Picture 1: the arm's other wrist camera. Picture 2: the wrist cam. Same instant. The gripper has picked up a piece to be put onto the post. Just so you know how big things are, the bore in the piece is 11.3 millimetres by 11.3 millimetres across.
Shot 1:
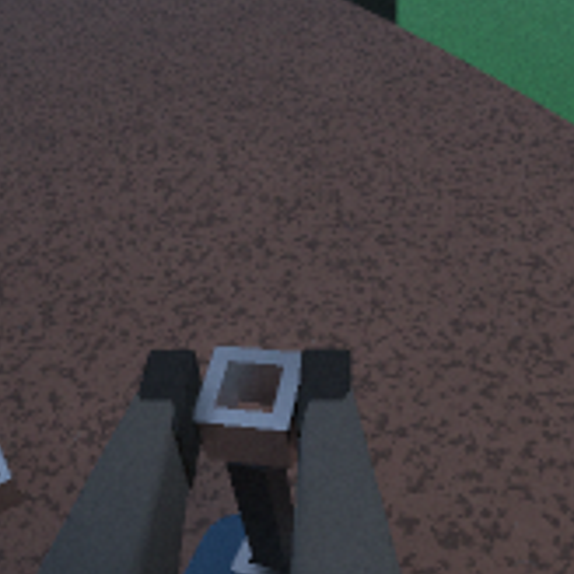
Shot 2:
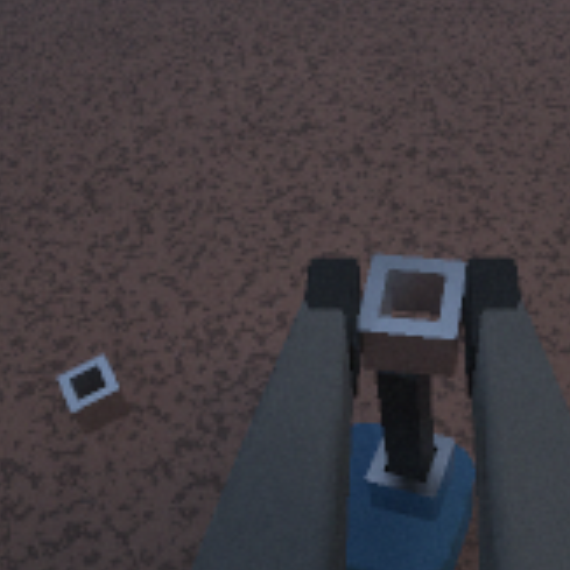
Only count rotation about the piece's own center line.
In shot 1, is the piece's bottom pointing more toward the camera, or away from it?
Away
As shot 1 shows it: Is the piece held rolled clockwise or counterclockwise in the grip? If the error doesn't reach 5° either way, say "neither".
Clockwise
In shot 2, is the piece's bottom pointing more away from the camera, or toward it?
Away
